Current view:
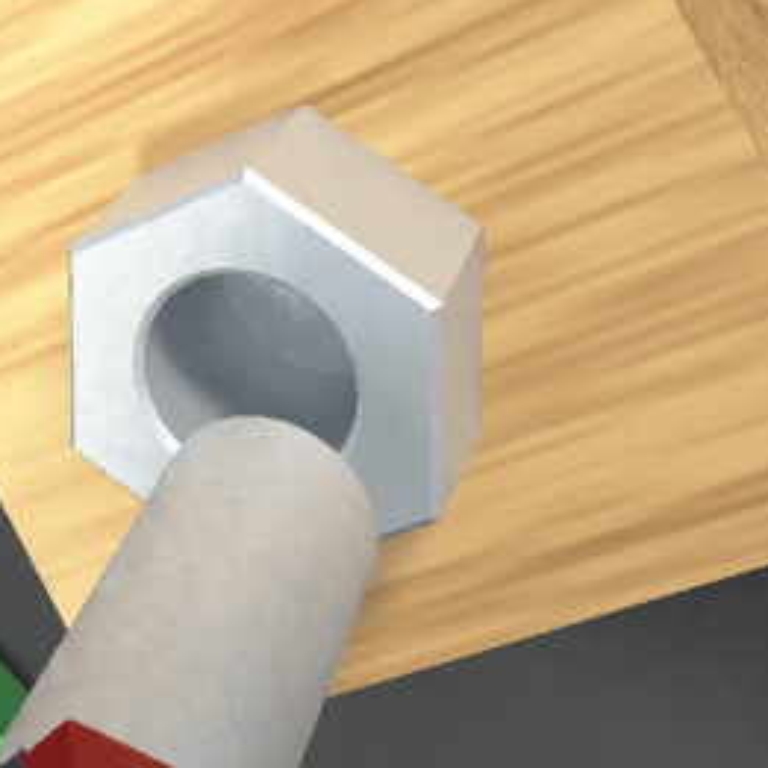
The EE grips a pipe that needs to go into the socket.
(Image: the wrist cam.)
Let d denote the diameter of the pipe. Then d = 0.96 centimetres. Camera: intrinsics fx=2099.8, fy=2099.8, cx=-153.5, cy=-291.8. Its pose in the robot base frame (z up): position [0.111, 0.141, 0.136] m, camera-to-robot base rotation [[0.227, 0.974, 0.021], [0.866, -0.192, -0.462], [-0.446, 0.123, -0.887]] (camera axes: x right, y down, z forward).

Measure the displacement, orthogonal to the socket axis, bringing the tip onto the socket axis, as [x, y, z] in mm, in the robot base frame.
[-3.7, -2.0, 0.0]

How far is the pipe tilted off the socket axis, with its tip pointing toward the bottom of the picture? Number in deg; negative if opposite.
-1

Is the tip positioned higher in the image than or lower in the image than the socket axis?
Lower

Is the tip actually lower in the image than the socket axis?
Yes

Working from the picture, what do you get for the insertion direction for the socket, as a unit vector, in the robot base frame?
[0.00, 0.00, -1.00]

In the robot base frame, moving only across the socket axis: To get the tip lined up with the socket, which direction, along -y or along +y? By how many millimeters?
2.0 mm -y

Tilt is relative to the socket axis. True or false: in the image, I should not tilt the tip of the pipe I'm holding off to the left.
True

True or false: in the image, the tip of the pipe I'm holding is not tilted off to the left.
False

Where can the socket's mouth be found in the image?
[245, 382]

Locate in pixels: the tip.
[268, 519]

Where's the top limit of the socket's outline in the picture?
[248, 278]

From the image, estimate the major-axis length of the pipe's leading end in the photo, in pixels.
233

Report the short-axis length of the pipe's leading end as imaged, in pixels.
187

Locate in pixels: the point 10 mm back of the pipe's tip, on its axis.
[207, 643]

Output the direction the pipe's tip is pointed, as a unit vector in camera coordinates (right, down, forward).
[0.42, -0.15, 0.90]

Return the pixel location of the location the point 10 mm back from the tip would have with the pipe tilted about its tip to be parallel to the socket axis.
[200, 636]

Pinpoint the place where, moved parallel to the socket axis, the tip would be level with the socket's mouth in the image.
[304, 456]

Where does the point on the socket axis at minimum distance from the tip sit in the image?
[205, 441]

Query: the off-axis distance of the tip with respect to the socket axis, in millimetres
4.2
